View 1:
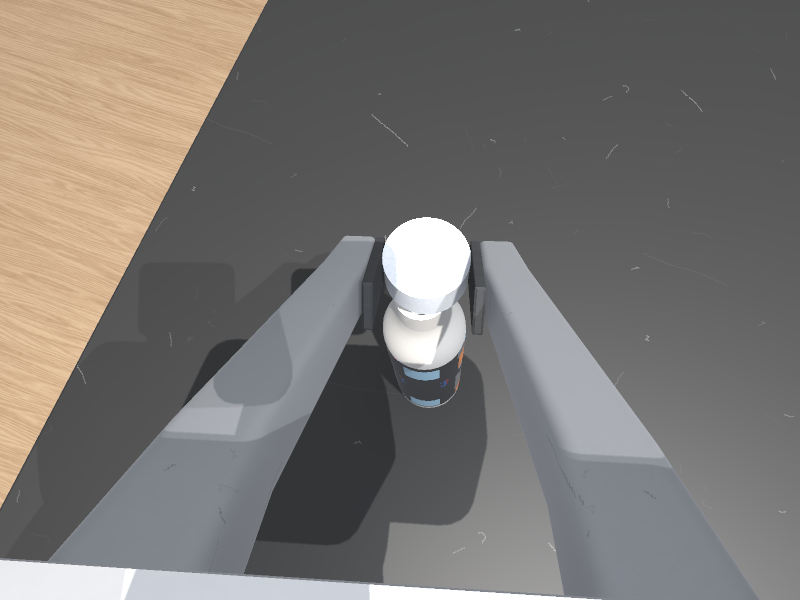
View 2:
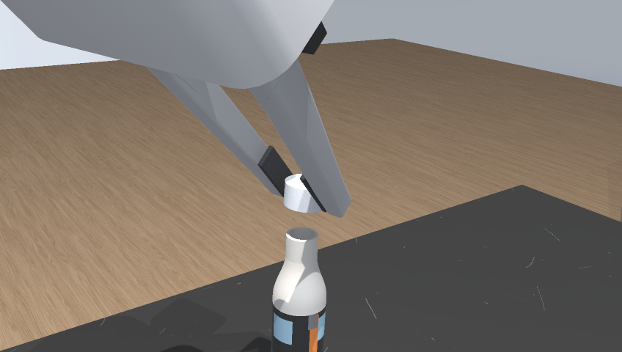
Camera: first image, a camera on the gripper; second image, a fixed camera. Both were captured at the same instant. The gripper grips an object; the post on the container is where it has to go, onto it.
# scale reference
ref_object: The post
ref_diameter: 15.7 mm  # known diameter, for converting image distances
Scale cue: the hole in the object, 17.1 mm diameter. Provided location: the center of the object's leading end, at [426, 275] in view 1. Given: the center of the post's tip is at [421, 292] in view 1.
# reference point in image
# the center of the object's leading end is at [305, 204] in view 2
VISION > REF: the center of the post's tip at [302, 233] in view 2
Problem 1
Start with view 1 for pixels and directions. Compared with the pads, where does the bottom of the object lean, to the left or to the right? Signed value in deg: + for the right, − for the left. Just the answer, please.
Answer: 0
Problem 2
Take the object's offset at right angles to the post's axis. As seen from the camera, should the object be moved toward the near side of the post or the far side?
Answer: far
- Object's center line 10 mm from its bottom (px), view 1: [426, 259]
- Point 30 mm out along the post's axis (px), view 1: [417, 251]
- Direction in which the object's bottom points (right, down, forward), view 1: [0.04, 0.34, 0.94]
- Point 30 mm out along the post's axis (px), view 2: [304, 176]
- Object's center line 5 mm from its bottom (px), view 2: [306, 194]
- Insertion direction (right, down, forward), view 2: [-0.04, 0.94, 0.35]
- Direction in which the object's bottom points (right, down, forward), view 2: [-0.08, 0.94, 0.34]
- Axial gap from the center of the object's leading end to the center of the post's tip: 16.3 mm
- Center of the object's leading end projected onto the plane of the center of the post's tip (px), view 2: [304, 235]
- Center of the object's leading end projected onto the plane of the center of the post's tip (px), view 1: [427, 295]
